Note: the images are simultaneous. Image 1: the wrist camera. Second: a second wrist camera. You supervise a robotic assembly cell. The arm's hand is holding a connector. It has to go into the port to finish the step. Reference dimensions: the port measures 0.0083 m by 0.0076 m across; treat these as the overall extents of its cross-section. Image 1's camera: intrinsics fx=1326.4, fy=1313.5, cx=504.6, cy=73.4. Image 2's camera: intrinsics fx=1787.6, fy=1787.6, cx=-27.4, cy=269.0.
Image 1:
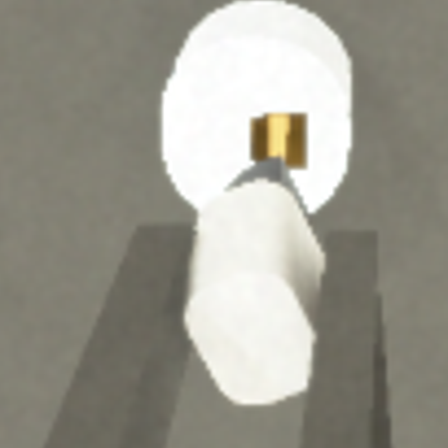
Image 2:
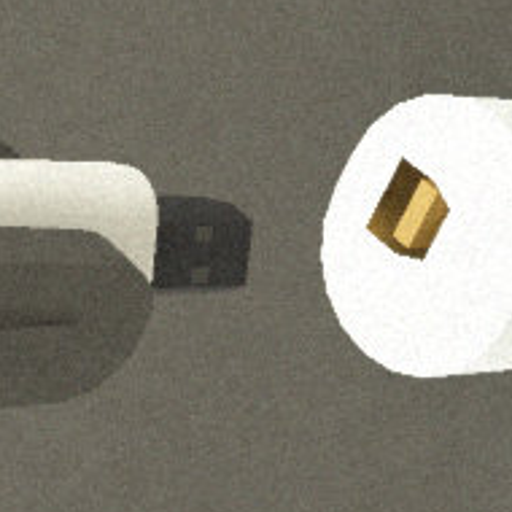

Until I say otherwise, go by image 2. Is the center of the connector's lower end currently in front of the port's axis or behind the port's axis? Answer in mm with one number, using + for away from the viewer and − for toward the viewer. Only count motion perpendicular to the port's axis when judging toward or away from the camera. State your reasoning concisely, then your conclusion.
Image 2: tip at (223, 246), port at (409, 213)
Image 1: tip at (265, 194), port at (277, 140)
Let g be the gap along the axis, d the offset away from image 2's camera, and s the offset downward in image 2
s ≈ 2.8 mm
In image 2 it looks 16.0 mm out along the axis: 0.63 g + 0.78 d - 0.01 s = 16.0
In image 1 it looks 6.2 mm out along the axis: 0.42 g - 0.61 d - 0.67 s = 6.2
Solving: g = 22.6 mm, d = 2.3 mm
Answer: +2.3

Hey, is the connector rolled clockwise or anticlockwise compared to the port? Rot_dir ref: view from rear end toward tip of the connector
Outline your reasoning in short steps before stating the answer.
Across its tip, its midline runs from (218, 291) to (228, 201)
Matched to the port, that would run from (206, 284) to (240, 208)
So it's rolled about 24° anticlockwise
Answer: Anticlockwise

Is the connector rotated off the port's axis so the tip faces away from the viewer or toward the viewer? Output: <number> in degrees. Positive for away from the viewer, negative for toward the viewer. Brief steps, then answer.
If it were straight, the connector would be seen about 45° from end-on
It's seen about 48° from end-on
Its rear end leans 48 - 45 = 3° away from the viewer, so its tip points toward the viewer
Answer: -3

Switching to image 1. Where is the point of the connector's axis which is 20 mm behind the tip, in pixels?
(259, 280)

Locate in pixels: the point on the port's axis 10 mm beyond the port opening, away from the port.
(271, 173)

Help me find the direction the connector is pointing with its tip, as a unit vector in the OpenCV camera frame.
[-0.14, -0.34, 0.93]

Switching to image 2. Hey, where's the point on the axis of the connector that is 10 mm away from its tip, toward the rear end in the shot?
(135, 248)

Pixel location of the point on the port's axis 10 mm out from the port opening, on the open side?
(339, 214)

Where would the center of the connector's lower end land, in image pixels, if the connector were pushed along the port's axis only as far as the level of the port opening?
(391, 243)

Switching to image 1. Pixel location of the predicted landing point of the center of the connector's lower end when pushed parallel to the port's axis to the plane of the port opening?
(280, 115)

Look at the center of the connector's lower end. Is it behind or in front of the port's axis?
In front

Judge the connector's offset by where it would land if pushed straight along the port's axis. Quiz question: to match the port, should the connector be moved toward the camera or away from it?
Away from it
